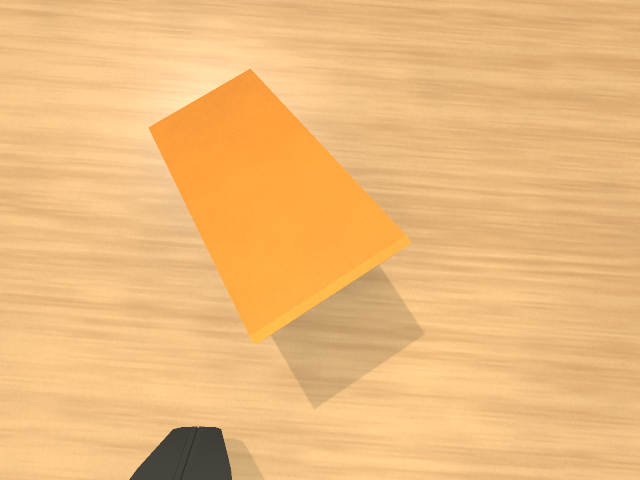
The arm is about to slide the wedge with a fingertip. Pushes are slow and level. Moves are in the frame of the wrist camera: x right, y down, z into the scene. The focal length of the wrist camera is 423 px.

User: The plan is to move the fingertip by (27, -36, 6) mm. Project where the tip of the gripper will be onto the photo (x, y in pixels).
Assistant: (301, 294)

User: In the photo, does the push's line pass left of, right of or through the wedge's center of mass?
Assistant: Right of it

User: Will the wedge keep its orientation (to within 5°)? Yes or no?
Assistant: No
